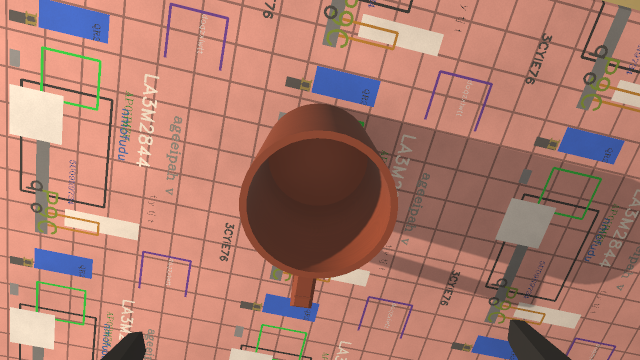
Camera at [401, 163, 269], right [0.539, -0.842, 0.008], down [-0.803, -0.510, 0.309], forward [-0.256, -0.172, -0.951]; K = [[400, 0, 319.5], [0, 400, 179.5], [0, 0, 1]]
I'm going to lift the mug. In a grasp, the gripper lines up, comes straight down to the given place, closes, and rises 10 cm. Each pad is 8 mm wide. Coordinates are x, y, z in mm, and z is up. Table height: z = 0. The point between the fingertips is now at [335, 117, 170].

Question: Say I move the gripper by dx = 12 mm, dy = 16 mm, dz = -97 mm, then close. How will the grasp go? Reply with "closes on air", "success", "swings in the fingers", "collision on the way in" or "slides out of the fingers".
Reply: success

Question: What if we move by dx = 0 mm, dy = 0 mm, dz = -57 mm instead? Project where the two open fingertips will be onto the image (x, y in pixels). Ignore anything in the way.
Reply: [198, 250] and [449, 242]

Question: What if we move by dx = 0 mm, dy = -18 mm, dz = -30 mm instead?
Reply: [221, 307] and [509, 298]
